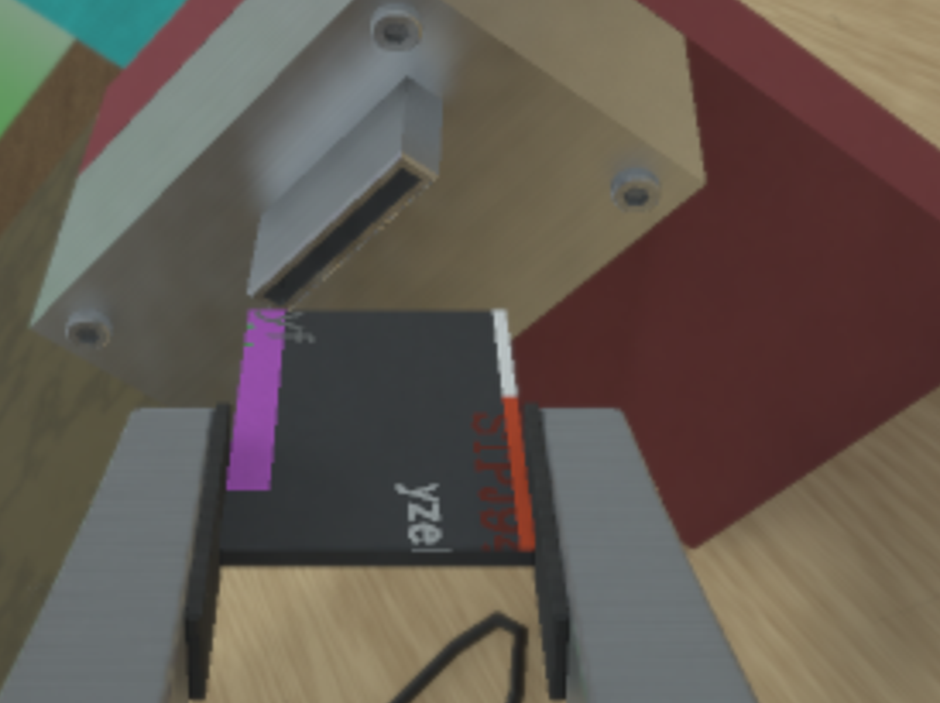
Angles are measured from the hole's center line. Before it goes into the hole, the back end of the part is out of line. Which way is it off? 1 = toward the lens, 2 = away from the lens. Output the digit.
1
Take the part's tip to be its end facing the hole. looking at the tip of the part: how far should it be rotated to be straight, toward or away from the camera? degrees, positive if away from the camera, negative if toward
-12°
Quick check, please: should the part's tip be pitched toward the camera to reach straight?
Yes
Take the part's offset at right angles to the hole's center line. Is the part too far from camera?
No
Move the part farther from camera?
Yes
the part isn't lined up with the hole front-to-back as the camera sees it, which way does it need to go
back, away from the camera
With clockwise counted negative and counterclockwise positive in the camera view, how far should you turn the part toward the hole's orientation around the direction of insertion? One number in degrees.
+51°
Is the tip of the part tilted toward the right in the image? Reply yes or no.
no
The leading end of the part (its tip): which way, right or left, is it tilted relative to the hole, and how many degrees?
Left, 3°
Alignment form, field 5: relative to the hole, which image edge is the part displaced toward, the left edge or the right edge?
Right edge
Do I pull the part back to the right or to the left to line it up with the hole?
left
